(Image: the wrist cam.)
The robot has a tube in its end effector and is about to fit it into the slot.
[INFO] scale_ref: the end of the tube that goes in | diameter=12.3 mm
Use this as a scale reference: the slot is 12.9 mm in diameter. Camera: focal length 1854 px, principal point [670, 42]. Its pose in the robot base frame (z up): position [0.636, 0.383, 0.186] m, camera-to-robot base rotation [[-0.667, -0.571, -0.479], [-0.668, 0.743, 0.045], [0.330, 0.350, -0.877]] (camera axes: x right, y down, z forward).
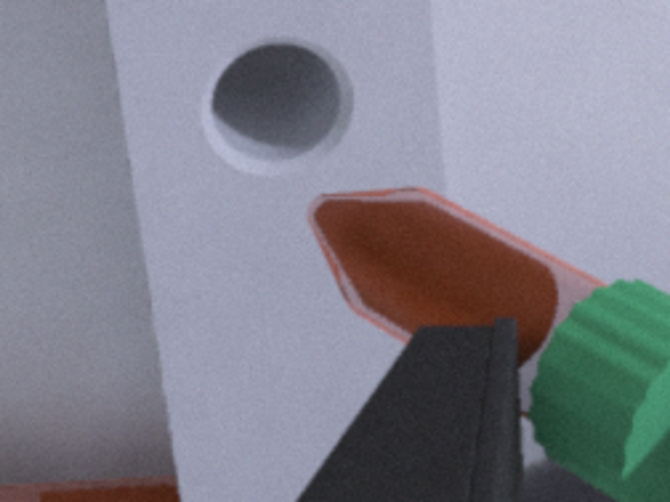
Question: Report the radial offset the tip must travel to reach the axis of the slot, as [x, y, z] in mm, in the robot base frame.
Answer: [0.9, -0.2, 0.0]

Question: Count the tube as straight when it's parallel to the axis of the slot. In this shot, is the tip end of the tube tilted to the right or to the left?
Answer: It's tilted to the left.

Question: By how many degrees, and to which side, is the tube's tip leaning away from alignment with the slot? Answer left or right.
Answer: 25 degrees, left

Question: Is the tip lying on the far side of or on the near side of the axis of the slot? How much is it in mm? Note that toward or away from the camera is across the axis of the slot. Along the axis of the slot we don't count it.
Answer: far side, 0.9 mm

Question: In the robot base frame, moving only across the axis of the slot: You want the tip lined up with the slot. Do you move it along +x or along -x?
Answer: +x

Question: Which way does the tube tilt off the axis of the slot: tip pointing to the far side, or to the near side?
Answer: near side

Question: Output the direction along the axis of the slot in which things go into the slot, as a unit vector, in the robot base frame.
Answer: [0.00, 0.00, -1.00]
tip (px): [320, 210]
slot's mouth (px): [278, 107]
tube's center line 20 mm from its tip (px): [464, 292]
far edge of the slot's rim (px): [298, 161]
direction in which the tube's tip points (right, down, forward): [-0.72, -0.29, 0.63]
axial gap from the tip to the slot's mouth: 22.6 mm
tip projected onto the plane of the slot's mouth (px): [283, 113]
